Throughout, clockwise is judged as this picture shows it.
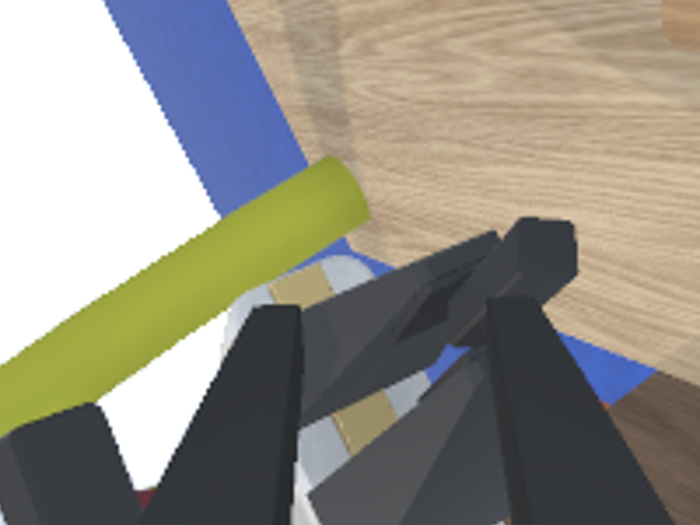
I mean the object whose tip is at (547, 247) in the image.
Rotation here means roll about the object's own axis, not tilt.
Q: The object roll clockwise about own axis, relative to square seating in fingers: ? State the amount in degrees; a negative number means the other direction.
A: 27.7
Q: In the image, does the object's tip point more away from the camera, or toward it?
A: toward
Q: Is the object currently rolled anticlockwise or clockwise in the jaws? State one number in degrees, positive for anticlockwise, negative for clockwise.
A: -27.7
